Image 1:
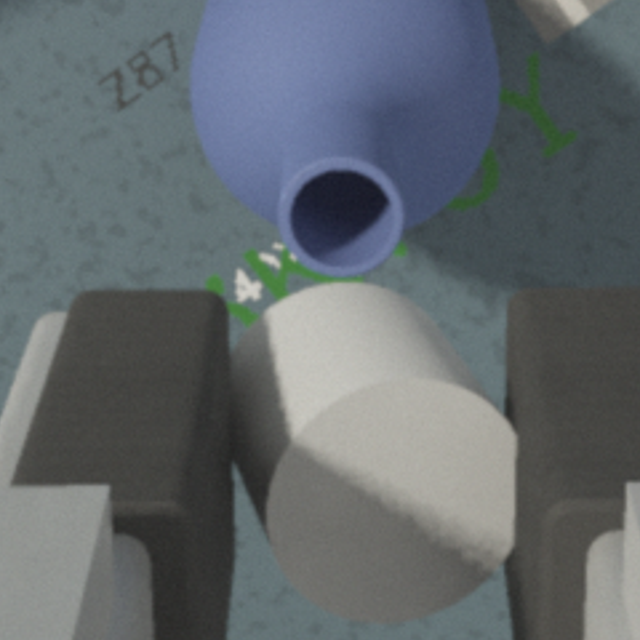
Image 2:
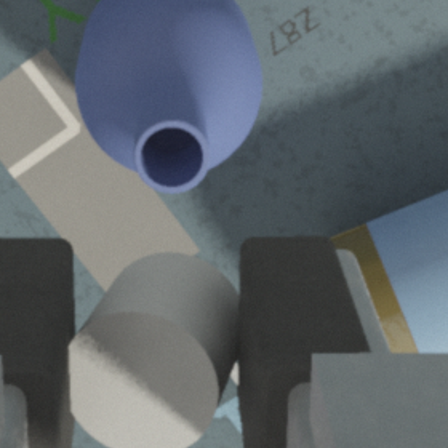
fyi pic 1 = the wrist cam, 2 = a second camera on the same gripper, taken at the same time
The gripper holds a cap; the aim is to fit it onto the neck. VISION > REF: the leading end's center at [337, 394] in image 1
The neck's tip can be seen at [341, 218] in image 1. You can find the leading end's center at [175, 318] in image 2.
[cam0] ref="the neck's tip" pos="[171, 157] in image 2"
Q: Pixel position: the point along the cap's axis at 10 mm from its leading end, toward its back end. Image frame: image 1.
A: [374, 460]

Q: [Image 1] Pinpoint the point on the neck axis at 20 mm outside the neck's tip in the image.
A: [339, 305]

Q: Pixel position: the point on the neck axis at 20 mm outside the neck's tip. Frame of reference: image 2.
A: [173, 206]

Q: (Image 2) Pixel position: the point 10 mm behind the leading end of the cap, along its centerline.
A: [153, 359]

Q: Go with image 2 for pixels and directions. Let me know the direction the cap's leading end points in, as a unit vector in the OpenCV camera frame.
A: [0.21, -0.36, 0.91]

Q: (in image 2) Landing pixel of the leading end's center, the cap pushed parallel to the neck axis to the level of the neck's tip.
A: [170, 183]

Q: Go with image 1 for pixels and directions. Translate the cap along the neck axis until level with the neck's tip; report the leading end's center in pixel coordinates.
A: [343, 175]

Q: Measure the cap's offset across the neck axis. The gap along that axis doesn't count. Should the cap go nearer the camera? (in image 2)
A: Yes

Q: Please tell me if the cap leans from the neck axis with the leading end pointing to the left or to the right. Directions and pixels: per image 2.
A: Right

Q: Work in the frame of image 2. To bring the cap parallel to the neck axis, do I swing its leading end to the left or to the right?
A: Left
